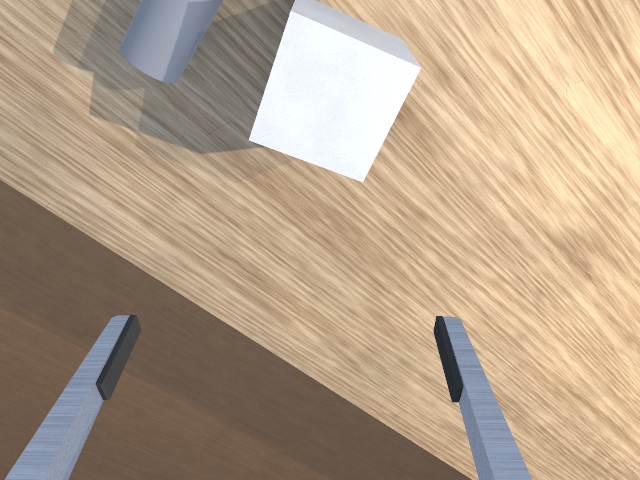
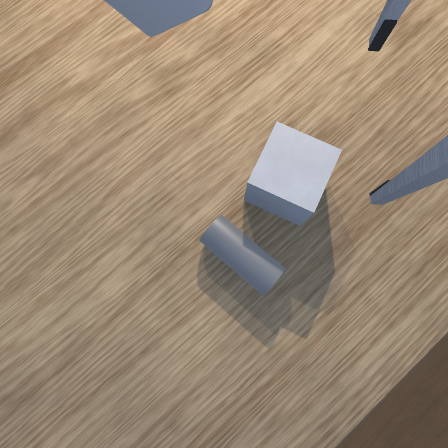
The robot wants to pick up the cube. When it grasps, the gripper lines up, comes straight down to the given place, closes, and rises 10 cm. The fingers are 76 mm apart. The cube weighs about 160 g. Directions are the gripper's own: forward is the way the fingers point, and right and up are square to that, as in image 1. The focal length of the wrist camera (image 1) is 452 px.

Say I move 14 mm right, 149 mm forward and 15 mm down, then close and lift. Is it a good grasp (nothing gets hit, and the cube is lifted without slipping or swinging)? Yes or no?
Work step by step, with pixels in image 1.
Open fingertips: (263, 145) and (402, 145)
Their height above the table: 13 mm
Way in: clear.
The fingers overlap it by 43 mm from their tips.
They meet a corner or a slope.
That's too steep for friction to hold.
Answer: No
